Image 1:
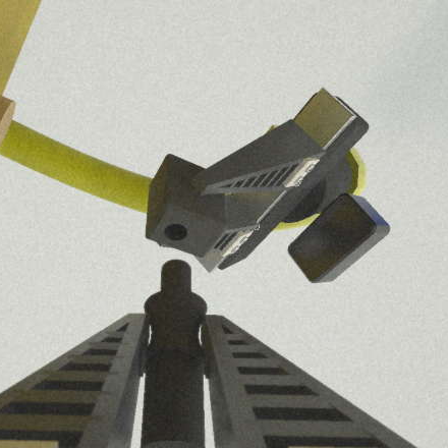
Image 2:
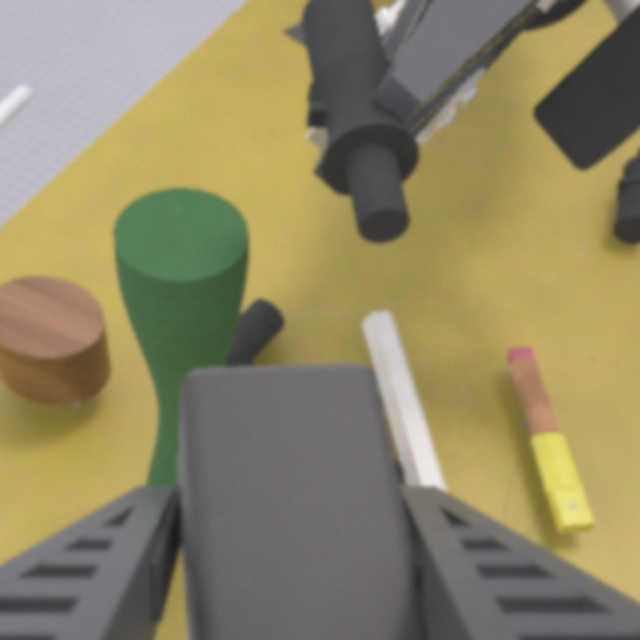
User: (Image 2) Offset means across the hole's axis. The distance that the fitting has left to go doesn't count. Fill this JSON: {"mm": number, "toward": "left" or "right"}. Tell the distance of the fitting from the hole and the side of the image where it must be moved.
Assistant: {"mm": 22.0, "toward": "left"}
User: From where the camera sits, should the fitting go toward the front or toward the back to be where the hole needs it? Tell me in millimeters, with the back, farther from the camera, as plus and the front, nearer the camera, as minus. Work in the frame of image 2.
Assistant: -17.7 mm
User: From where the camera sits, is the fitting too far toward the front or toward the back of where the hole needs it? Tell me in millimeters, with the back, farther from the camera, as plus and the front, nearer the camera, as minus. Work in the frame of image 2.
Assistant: +17.7 mm
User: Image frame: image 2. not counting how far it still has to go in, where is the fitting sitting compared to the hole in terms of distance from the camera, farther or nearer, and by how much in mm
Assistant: farther, 17.7 mm
